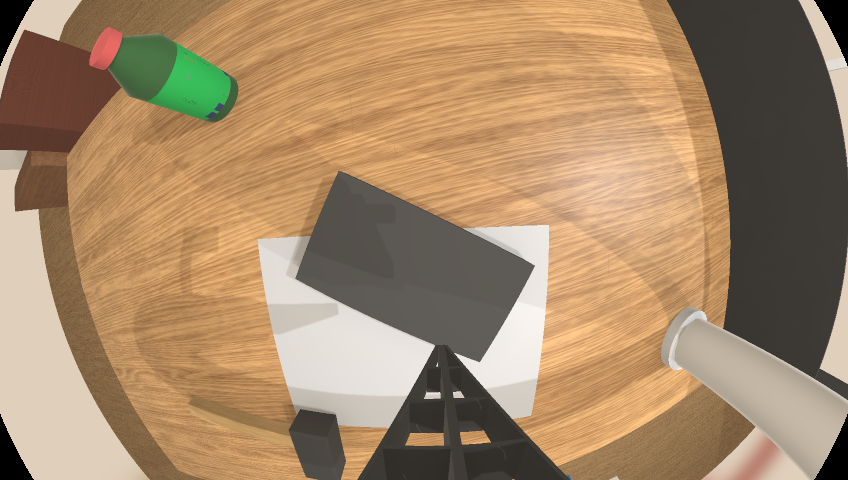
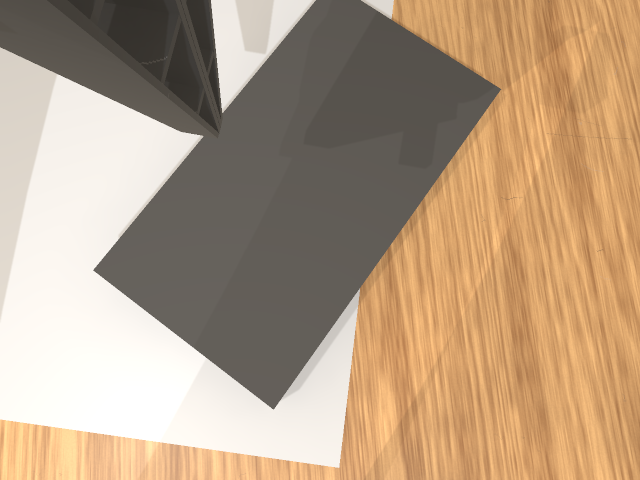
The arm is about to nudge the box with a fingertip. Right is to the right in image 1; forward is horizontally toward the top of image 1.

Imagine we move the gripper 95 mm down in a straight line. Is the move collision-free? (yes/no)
no
